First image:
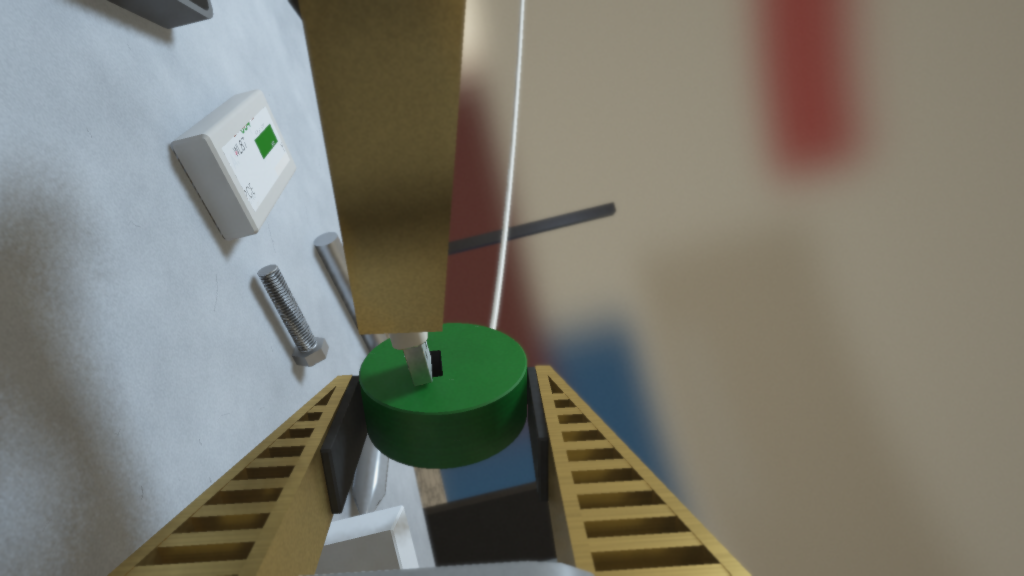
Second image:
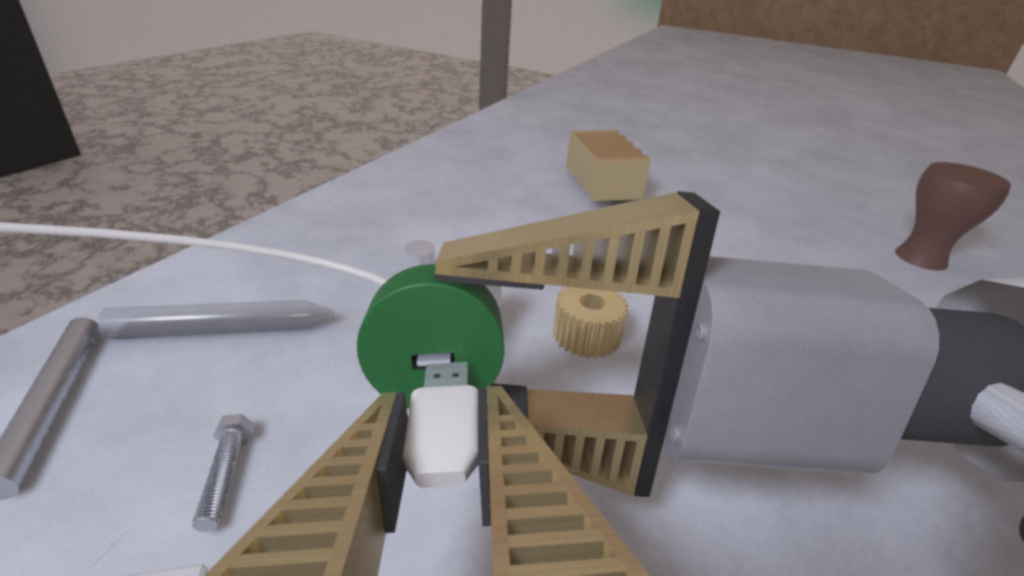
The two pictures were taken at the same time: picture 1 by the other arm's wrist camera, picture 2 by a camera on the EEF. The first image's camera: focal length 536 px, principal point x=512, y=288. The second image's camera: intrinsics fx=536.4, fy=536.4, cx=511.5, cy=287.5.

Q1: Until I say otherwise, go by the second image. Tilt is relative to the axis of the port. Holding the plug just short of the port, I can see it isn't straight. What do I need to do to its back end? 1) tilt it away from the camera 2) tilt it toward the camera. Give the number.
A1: 2
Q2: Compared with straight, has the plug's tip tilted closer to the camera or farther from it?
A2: Closer to the camera.
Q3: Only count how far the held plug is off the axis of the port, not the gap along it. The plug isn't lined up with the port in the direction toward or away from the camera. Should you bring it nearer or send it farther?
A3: Nearer
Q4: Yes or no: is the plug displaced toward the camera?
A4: No
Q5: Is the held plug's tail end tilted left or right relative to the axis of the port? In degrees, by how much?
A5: 1.2° right
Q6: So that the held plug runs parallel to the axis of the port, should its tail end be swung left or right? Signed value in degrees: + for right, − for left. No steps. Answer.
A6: -1.2
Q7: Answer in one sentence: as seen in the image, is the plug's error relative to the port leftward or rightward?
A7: Its error is rightward.
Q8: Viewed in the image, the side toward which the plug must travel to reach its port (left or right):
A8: Left
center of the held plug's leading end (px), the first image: x=422, y=371
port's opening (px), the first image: x=431, y=363
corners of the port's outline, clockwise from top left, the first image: x=421, y=351, x=440, y=349, x=443, y=376, x=422, y=378
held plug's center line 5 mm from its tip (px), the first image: x=417, y=354
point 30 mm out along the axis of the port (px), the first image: x=421, y=253
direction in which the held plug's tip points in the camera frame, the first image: [0.17, 0.89, 0.43]
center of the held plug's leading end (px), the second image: x=447, y=368
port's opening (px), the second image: x=433, y=361
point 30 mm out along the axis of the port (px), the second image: x=424, y=425
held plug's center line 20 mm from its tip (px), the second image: x=444, y=418
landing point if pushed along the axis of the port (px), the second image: x=447, y=367
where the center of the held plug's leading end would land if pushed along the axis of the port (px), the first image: x=423, y=373
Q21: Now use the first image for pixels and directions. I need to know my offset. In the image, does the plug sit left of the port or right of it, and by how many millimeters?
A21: Left of it, 2.4 mm
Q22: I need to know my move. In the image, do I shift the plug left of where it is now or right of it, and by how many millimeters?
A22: Right of it, 2.4 mm
